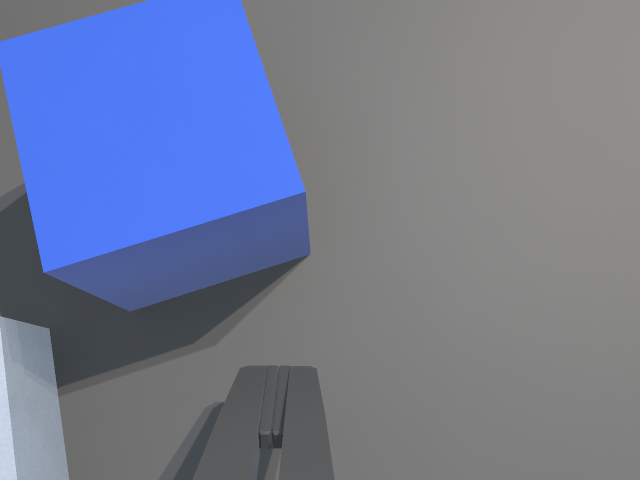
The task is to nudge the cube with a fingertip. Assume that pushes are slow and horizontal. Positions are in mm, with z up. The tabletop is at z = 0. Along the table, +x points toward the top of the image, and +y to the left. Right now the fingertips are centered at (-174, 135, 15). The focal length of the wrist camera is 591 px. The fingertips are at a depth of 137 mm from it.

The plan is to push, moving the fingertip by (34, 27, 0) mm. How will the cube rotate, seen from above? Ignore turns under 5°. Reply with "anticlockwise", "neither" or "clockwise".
clockwise

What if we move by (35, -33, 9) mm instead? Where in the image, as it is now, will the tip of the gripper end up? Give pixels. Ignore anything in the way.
(421, 217)

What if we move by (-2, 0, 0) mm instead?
(278, 383)
